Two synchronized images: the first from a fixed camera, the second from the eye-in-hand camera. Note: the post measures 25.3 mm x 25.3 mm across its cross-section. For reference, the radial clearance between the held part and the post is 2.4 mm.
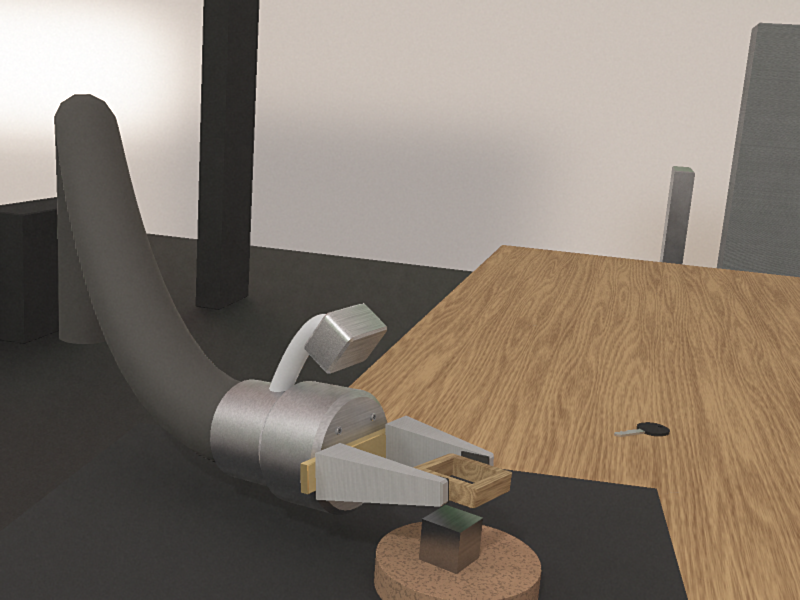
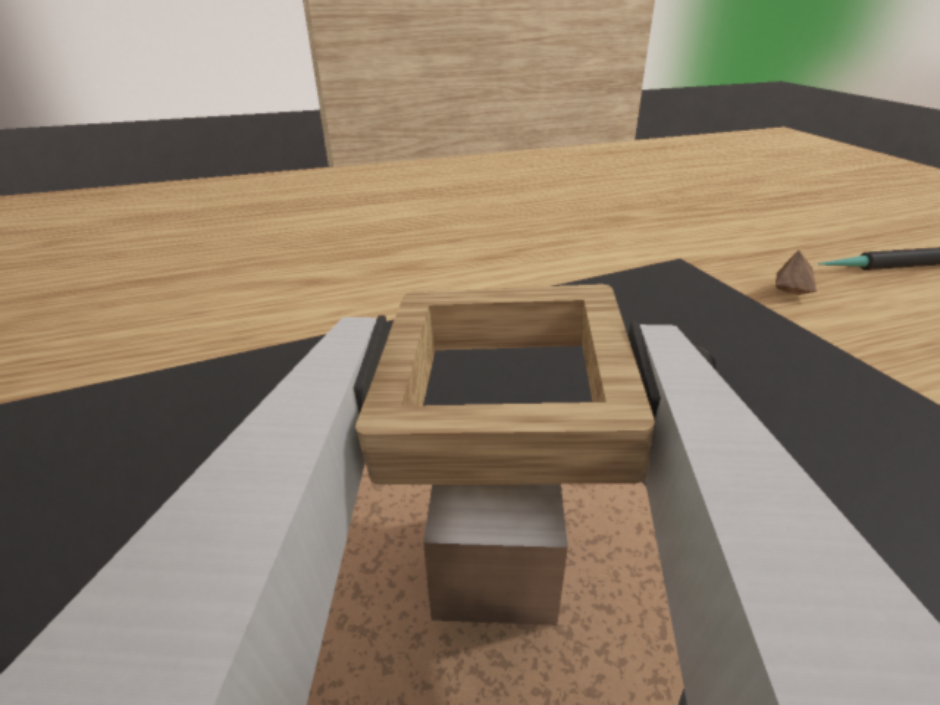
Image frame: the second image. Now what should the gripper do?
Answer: Swing the held part's top 4 deg to the right, pivoting on its leading end. Shift the held part 4 mm toward the viewer. Then slide it straight on.
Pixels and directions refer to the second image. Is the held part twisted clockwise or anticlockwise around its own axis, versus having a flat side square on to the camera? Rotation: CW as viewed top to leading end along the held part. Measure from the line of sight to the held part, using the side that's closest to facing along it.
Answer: Clockwise
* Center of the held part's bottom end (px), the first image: (460, 488)
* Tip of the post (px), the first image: (452, 518)
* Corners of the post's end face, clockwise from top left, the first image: (422, 518), (445, 504), (483, 517), (460, 532)
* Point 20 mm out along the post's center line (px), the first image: (455, 485)
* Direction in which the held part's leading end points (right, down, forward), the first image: [-0.11, 0.98, 0.16]
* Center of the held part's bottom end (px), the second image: (506, 395)
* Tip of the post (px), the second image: (496, 488)
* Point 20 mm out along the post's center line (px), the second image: (497, 410)
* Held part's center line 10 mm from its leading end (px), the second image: (504, 349)
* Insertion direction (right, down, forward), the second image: [0.01, 0.84, 0.55]
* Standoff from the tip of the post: 20 mm
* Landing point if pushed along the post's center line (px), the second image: (504, 472)
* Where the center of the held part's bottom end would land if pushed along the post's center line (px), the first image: (457, 521)
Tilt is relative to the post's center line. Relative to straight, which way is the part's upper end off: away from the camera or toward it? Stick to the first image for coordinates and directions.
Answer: Its upper end is off away from the camera.
